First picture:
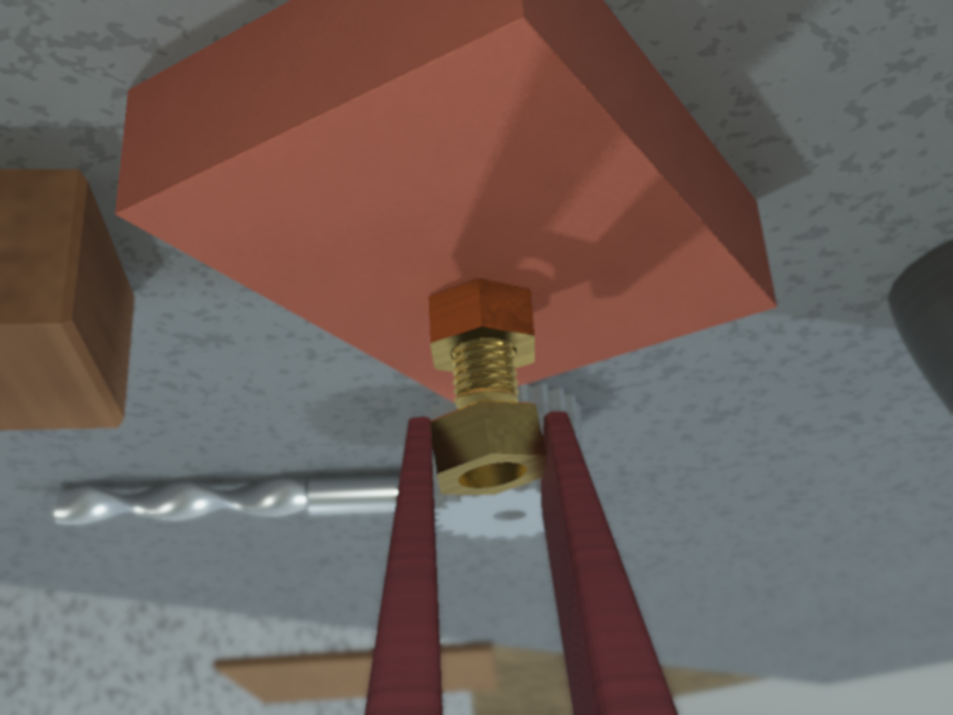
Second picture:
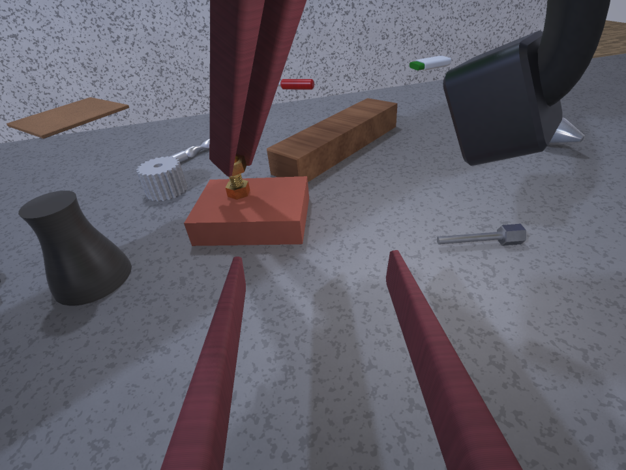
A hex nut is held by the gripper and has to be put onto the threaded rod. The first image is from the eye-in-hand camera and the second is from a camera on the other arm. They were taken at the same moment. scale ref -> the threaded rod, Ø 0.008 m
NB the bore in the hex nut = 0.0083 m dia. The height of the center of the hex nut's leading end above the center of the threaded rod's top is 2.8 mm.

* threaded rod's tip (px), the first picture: [486, 404]
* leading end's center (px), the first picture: [483, 422]
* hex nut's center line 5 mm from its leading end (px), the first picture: [490, 461]
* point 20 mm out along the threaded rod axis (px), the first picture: [497, 564]
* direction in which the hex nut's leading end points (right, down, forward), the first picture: [-0.17, -0.89, 0.43]
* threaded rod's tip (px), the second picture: [234, 174]
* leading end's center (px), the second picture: [235, 169]
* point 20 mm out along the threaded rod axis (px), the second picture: [227, 143]
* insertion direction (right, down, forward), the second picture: [0.07, 0.79, 0.61]
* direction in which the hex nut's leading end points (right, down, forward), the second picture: [0.14, 0.73, 0.67]
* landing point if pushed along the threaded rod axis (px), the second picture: [236, 174]
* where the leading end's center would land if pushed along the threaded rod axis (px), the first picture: [481, 401]
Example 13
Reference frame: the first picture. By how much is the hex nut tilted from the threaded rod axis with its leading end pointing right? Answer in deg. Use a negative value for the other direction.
-6
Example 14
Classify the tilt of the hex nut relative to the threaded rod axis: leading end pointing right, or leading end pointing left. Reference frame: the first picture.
left
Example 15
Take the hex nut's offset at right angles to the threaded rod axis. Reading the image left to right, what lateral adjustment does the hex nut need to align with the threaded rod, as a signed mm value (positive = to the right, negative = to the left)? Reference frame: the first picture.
+0.6 mm
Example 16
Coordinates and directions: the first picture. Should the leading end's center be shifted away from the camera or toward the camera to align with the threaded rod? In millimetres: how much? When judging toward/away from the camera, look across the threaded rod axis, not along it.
away, 1.1 mm
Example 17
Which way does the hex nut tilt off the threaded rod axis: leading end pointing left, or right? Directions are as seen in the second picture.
right
